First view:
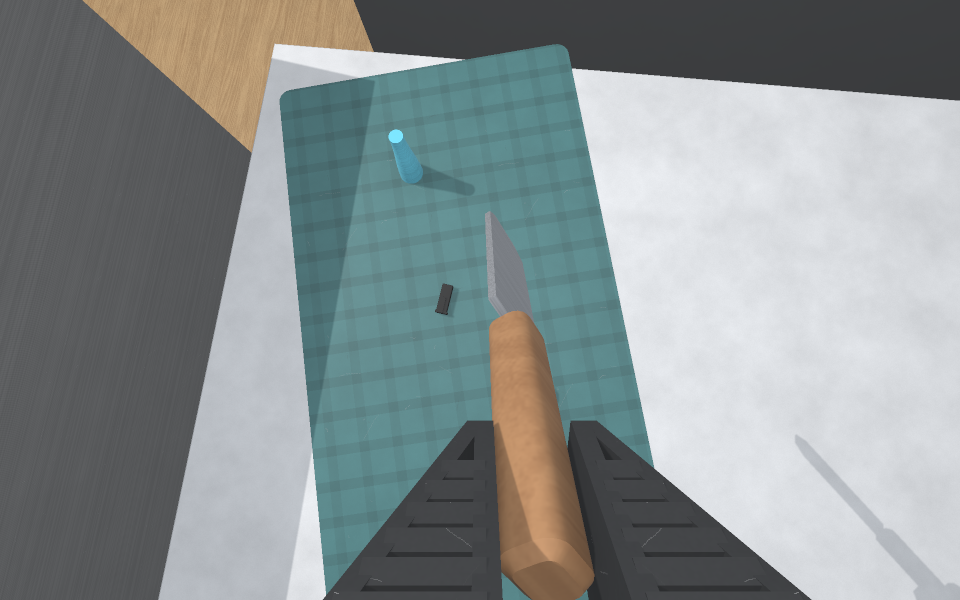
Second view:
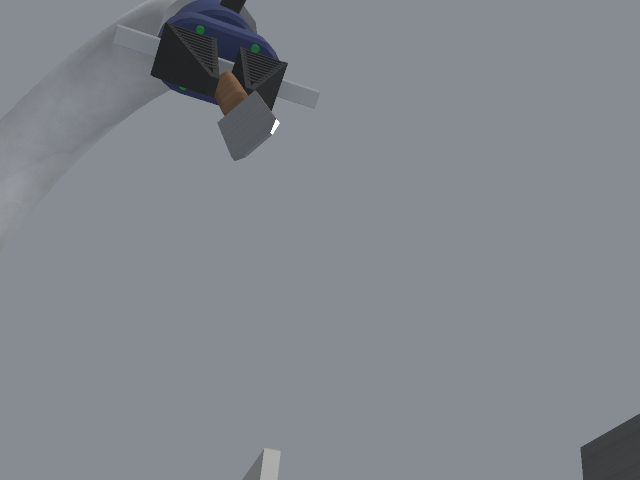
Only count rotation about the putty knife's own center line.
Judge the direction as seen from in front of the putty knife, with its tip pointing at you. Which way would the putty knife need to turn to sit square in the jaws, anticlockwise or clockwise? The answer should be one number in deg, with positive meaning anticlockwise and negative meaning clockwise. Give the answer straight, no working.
32
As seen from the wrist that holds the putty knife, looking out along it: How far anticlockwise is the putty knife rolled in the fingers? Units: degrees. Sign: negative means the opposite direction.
32
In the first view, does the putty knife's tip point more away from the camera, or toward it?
Away
